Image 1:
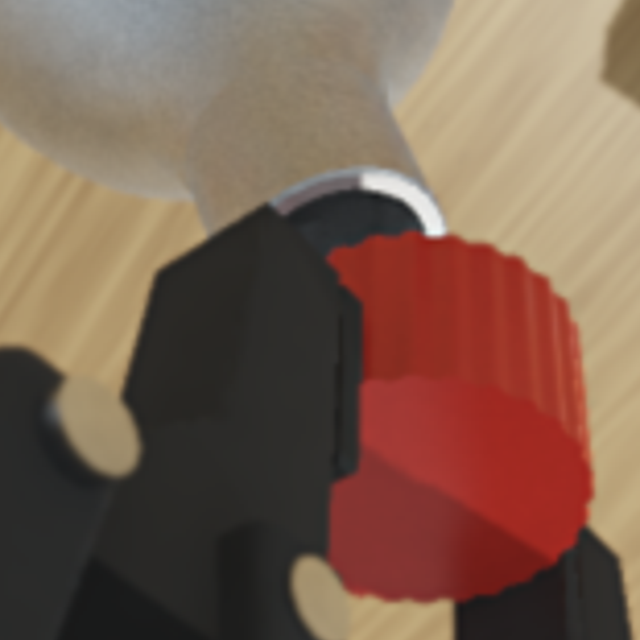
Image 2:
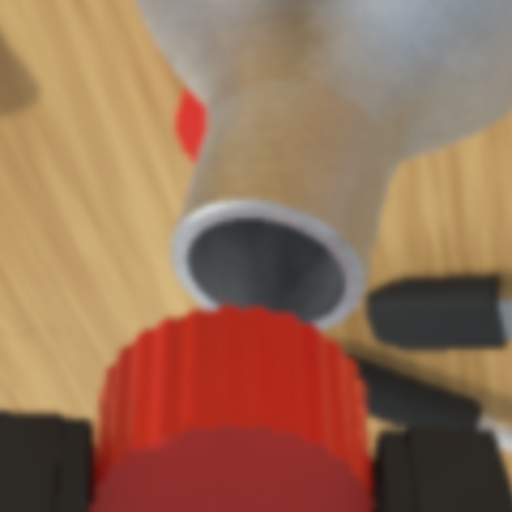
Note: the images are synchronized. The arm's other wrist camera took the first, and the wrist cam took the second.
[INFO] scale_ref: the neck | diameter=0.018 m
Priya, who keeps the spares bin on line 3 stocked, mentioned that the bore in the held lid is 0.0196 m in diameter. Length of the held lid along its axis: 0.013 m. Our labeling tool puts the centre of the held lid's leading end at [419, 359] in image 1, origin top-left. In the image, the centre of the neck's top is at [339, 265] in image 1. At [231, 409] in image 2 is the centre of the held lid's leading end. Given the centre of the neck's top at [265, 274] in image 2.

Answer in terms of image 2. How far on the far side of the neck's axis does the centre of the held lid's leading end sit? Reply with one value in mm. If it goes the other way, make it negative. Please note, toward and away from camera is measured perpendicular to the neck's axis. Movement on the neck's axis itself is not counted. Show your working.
Image 2: leading end at [231, 409], neck at [265, 274]
Image 1: leading end at [419, 359], neck at [339, 265]
Let g be the gap along the axis, d the offset away from image 2's camera, and s the offset to the right in image 2
s ≈ 0.2 mm
In image 2 it looks 11.8 mm out along the axis: 0.79 g + 0.61 d = 11.8
In image 1 it looks 2.6 mm across the axis (right is positive): 0.97 d - 0.24 s = 2.6
Solving: g = 12.8 mm, d = 2.7 mm
=> 2.7
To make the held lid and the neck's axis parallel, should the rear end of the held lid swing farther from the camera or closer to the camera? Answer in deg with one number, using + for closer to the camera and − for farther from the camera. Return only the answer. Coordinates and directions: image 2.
-15
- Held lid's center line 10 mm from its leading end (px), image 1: [419, 461]
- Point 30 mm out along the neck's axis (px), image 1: [466, 561]
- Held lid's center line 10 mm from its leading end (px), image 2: [231, 494]
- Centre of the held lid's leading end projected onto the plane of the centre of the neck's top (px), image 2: [263, 293]
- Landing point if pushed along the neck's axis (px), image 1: [367, 243]
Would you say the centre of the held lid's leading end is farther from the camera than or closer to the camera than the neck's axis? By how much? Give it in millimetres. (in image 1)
Closer, 0.9 mm
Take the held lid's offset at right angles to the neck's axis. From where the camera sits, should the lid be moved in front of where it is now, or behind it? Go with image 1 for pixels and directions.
behind
